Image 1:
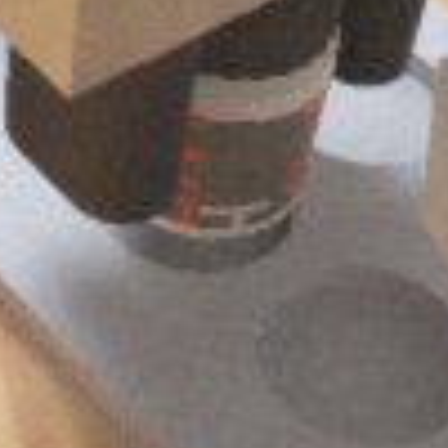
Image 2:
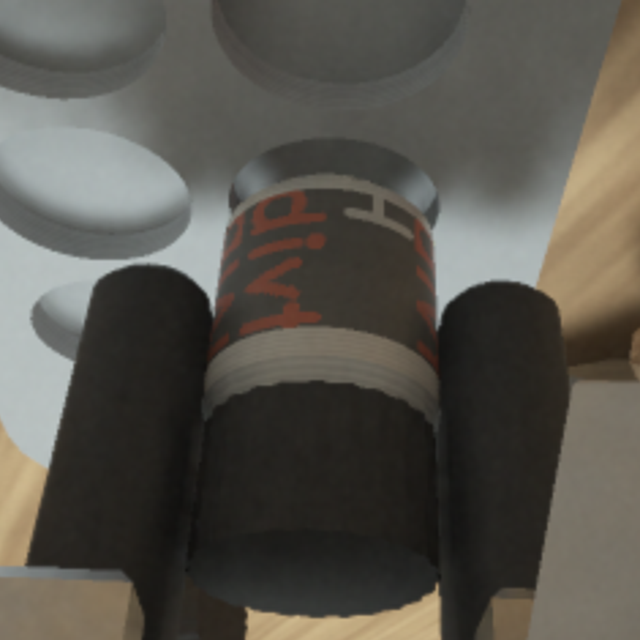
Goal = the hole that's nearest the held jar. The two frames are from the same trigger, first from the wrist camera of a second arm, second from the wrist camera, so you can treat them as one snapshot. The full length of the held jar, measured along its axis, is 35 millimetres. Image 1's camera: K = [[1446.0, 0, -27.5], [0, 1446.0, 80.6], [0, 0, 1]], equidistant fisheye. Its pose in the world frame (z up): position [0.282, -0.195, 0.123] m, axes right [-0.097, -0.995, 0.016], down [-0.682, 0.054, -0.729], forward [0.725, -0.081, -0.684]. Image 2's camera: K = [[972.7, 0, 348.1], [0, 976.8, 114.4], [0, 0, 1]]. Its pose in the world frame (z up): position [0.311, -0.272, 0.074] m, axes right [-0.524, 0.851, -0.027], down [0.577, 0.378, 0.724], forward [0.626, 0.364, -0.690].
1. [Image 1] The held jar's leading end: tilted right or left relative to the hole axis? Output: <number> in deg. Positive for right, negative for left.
0
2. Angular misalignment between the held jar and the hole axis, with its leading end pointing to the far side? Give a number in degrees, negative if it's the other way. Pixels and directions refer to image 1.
0
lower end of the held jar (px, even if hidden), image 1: (201, 173)
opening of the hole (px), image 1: (194, 191)
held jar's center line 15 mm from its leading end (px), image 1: (220, 70)
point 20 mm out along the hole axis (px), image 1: (218, 54)
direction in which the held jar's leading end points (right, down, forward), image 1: [-0.02, 0.73, 0.68]
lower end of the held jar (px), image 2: (330, 228)
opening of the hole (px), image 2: (333, 208)
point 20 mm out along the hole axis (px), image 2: (325, 376)
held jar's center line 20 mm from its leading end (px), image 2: (321, 402)
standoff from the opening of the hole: 2.8 mm
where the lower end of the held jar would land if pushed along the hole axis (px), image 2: (331, 207)
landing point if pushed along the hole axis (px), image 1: (198, 191)
